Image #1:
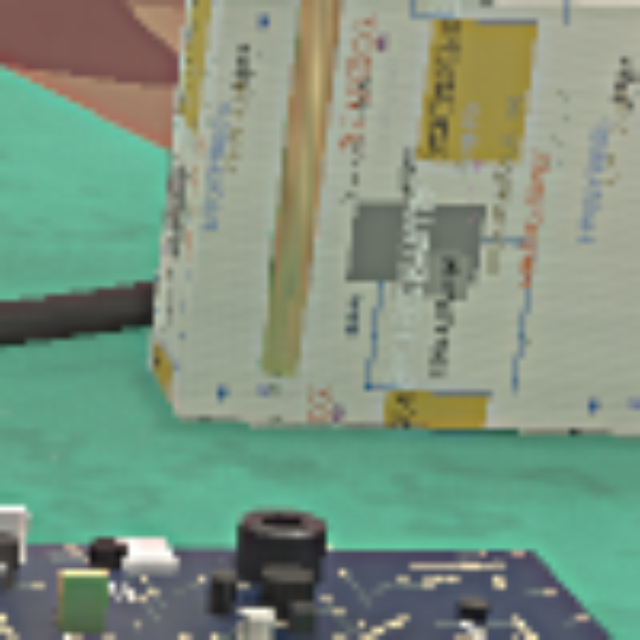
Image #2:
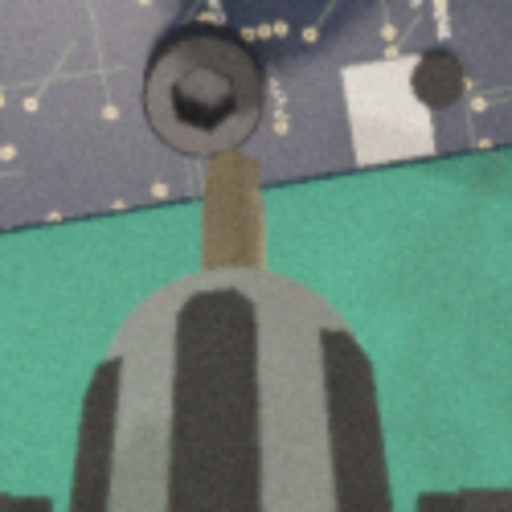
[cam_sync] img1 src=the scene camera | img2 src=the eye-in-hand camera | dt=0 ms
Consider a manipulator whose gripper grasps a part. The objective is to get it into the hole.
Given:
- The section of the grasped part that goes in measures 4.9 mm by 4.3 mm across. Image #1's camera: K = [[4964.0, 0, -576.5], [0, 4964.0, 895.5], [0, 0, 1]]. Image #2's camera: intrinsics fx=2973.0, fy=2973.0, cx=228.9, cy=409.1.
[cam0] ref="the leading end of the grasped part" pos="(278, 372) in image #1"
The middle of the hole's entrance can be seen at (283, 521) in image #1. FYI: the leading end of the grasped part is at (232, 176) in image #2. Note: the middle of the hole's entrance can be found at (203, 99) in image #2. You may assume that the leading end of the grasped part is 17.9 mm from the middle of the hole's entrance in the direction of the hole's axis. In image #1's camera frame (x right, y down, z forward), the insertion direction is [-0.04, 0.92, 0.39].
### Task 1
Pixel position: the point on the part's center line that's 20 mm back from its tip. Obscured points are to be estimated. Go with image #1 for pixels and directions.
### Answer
(297, 209)

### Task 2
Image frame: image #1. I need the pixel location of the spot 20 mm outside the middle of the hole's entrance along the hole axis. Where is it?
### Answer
(302, 361)

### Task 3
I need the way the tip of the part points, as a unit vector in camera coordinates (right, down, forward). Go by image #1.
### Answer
[-0.04, 0.92, 0.39]

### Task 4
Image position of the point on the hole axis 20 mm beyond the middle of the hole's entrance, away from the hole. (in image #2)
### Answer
(201, 161)

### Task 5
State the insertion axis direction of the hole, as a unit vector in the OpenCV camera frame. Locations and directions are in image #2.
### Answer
[0.00, -0.35, 0.94]

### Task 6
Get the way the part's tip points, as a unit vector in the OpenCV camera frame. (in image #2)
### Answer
[0.00, -0.35, 0.94]

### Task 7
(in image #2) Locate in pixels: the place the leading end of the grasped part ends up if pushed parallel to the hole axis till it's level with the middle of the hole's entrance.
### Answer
(232, 119)

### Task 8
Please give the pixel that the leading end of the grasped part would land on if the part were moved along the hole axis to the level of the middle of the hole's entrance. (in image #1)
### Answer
(262, 515)

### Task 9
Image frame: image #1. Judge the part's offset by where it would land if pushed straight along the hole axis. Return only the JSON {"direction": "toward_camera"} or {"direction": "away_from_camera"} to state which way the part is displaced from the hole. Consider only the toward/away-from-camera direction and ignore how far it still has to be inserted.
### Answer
{"direction": "away_from_camera"}

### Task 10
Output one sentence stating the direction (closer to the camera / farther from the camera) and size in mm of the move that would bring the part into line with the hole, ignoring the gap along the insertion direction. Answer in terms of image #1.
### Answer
Move it 1.5 mm closer to the camera.

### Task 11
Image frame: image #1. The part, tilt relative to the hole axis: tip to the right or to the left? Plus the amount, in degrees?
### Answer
0°

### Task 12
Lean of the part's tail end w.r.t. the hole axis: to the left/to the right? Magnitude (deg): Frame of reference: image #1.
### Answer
0°

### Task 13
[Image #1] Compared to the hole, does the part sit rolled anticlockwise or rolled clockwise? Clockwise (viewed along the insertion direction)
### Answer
clockwise

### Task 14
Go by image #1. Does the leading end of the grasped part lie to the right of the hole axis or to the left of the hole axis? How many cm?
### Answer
0.27 cm left

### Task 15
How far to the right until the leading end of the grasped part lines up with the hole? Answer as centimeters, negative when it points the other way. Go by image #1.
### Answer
0.27
